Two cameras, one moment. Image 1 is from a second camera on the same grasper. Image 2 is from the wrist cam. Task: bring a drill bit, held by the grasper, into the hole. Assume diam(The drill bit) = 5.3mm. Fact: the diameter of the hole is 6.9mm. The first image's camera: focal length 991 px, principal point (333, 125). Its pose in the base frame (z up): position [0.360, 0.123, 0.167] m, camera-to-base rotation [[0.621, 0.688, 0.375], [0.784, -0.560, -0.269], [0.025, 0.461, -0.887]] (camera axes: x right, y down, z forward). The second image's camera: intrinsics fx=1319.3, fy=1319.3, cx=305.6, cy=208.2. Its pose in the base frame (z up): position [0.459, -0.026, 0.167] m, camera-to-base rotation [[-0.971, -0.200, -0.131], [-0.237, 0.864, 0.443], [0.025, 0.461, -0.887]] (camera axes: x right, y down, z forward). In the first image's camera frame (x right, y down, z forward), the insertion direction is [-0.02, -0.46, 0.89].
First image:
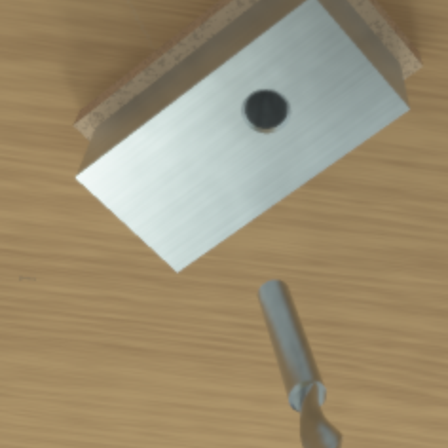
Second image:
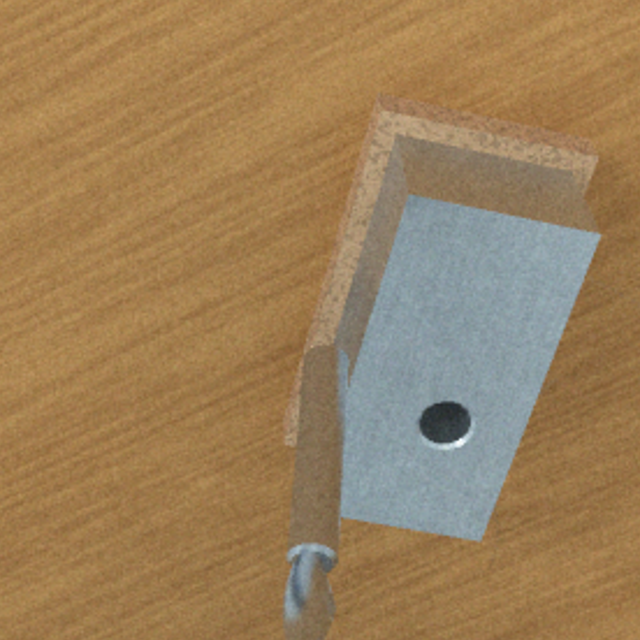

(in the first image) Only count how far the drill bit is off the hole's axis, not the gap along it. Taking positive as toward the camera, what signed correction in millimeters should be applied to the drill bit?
+25.9 mm

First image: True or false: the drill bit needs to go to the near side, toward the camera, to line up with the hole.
True
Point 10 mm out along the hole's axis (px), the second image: (455, 473)
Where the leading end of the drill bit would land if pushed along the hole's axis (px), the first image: (275, 246)
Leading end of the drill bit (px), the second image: (326, 357)
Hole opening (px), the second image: (445, 425)

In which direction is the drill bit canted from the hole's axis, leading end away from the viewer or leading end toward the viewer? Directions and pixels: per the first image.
Away

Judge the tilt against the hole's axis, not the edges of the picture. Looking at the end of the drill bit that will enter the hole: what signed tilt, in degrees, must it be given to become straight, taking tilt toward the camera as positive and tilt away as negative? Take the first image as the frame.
8°
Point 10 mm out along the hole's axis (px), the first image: (263, 141)

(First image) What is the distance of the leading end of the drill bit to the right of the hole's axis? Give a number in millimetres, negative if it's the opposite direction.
2.9

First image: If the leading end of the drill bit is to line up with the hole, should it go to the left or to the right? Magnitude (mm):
Left, 2.9 mm
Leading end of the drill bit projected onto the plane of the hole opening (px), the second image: (322, 298)
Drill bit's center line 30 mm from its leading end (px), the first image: (310, 404)
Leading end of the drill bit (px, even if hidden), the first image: (273, 292)
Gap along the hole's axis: 13.2 mm
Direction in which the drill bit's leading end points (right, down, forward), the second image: [0.06, -0.64, 0.77]
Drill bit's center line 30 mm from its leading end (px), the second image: (311, 573)
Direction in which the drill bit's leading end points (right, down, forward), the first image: [-0.22, -0.35, 0.91]
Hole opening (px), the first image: (266, 111)

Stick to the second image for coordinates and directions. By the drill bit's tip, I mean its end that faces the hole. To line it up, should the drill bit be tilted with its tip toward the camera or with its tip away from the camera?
Tilt it 11° with its tip away from the camera.

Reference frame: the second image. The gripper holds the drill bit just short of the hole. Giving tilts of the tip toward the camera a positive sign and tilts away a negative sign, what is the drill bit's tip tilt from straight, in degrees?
+11°
